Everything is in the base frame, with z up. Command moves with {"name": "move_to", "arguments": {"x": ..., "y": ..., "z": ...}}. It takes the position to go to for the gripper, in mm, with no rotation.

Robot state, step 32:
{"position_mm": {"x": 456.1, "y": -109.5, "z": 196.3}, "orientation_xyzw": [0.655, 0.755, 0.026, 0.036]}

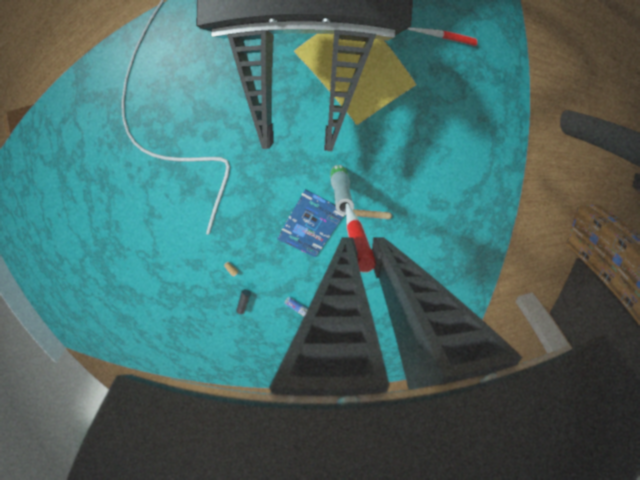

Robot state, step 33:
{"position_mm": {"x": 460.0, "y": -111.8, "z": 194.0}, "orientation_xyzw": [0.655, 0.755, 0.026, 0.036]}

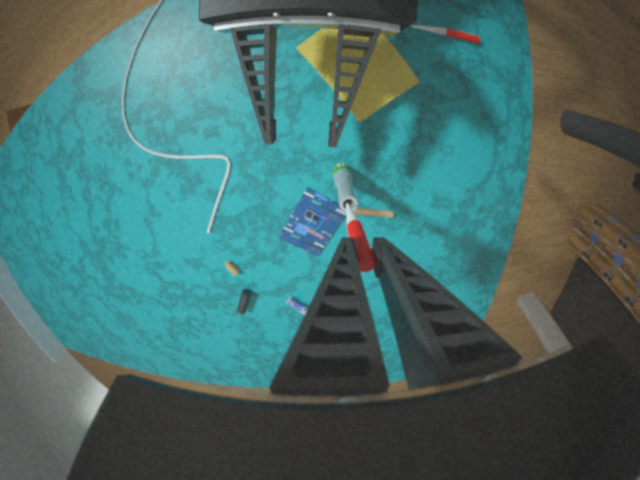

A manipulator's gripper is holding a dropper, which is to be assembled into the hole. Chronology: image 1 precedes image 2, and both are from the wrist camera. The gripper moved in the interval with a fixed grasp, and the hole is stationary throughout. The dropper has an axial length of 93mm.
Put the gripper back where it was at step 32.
{"name": "move_to", "arguments": {"x": 456.1, "y": -109.5, "z": 196.3}}
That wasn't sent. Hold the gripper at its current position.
{"name": "move_to", "arguments": {"x": 460.0, "y": -111.8, "z": 194.0}}
